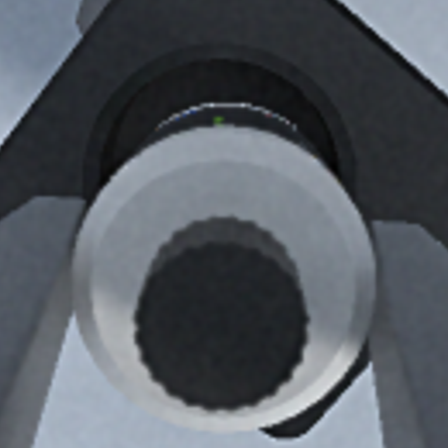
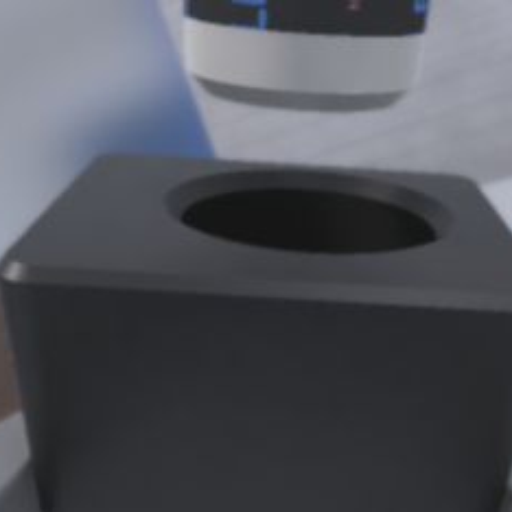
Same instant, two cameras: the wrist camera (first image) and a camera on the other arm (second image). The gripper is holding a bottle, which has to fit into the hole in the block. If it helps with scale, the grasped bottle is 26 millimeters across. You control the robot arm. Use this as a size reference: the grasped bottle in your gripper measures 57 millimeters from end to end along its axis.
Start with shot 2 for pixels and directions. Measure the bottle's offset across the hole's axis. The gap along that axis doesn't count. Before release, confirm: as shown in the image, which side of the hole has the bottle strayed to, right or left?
Left
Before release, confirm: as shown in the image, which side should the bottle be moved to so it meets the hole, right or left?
Right
